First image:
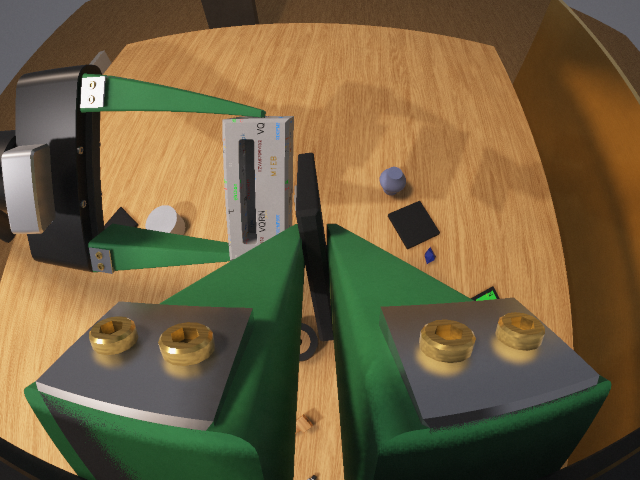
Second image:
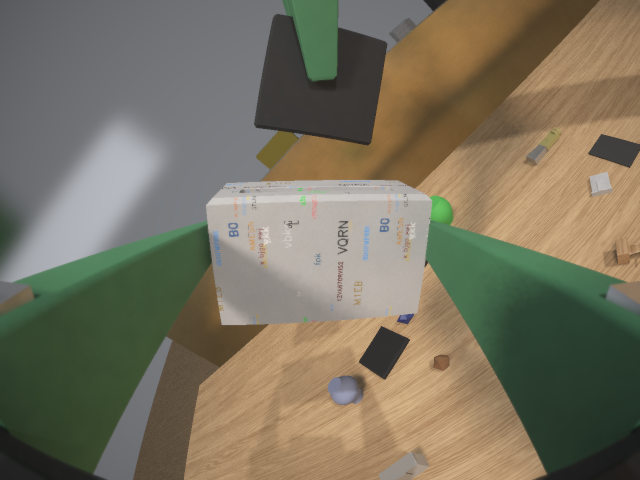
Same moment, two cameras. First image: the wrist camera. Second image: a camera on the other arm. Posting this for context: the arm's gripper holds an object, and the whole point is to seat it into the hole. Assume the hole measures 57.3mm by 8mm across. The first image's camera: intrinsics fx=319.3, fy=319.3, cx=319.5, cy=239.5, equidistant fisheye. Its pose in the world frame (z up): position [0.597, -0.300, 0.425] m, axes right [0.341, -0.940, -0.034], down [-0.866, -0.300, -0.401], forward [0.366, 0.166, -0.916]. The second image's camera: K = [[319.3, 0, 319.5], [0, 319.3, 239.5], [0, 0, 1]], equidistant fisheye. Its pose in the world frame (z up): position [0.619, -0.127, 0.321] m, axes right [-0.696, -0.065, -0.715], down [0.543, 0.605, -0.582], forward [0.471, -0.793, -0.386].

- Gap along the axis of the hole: 19 mm
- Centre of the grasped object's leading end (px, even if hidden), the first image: x=314, y=209
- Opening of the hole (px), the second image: x=318, y=188
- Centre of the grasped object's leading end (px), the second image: x=314, y=135
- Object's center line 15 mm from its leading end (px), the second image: x=319, y=104
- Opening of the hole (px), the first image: x=247, y=194
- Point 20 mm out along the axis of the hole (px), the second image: x=318, y=134
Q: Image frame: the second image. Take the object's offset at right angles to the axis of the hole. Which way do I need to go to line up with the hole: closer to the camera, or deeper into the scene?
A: Closer to the camera.
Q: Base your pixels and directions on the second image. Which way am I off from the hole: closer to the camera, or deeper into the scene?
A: Deeper into the scene.
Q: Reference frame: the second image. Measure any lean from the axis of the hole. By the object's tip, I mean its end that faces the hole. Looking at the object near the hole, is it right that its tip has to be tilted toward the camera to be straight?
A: No
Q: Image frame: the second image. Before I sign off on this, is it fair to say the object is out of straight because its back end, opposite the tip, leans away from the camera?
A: Yes
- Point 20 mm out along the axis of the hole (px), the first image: x=239, y=206
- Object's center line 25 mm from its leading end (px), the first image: x=316, y=239
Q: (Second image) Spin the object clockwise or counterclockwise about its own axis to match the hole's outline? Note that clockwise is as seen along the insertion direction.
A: Clockwise
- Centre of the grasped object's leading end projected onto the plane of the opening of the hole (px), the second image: x=313, y=175
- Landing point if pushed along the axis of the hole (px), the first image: x=313, y=198
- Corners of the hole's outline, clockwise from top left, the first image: x=238, y=139, x=254, y=139, x=257, y=244, x=243, y=244
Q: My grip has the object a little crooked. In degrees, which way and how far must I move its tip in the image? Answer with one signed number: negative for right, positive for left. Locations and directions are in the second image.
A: -9°
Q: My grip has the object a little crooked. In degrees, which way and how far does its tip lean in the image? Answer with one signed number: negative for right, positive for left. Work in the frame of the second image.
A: 9°
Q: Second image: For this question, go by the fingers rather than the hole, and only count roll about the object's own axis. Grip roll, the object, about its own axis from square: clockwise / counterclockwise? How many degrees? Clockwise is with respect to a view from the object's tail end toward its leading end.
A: 7 deg counterclockwise
